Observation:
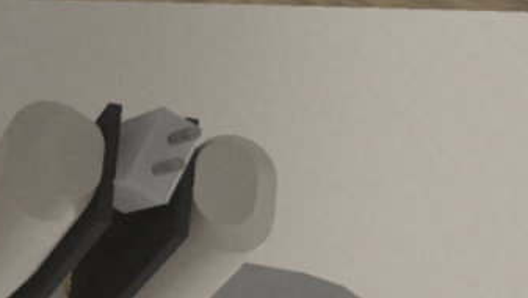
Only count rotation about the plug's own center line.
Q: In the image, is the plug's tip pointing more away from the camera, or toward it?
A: Toward

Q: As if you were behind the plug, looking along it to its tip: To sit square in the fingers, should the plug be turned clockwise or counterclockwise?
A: Clockwise

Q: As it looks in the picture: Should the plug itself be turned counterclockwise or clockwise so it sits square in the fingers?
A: Counterclockwise

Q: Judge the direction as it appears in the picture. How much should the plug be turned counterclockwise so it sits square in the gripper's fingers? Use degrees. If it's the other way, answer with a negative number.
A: 18

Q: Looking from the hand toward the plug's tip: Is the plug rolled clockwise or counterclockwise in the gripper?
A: Counterclockwise
